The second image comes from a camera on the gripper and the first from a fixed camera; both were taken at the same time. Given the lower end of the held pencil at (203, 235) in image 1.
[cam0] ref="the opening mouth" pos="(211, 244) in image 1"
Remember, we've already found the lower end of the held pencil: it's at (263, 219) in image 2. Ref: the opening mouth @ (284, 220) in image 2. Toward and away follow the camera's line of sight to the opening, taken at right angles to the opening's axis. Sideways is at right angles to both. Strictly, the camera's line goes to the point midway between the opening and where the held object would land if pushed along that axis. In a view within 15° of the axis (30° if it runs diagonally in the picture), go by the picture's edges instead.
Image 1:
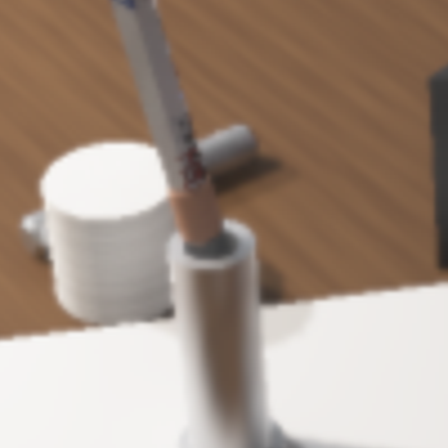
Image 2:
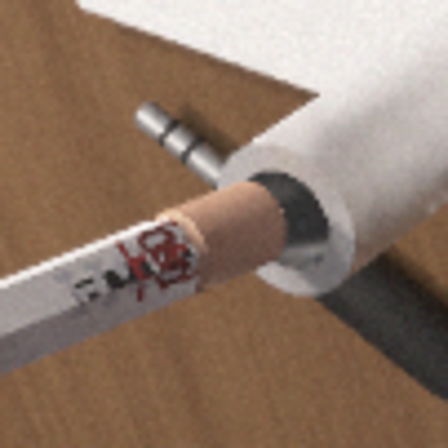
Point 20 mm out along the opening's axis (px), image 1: (200, 142)
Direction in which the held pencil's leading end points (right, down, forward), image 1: [0.23, 0.83, 0.52]
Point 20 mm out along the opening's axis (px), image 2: (136, 326)
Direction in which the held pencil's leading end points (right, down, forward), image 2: [0.80, -0.34, 0.50]
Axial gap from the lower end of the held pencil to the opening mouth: 1.6 mm
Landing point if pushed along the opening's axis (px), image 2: (274, 211)
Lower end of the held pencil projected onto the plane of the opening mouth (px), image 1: (204, 243)

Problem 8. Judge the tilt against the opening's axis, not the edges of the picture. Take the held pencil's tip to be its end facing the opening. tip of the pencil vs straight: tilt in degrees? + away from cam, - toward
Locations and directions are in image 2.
-3°

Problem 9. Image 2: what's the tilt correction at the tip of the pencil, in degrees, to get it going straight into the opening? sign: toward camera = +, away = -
-3°

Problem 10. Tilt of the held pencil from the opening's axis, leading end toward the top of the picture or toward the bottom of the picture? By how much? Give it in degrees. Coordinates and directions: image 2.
Down, 10 deg

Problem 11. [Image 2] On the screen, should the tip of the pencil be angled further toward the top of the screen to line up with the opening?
Yes

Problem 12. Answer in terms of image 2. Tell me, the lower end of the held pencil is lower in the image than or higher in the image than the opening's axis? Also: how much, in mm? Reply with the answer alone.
Higher, 1.1 mm

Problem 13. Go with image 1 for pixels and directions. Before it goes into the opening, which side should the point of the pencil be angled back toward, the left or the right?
It should be angled back toward the left.

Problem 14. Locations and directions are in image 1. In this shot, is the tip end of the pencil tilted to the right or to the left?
It's tilted to the right.
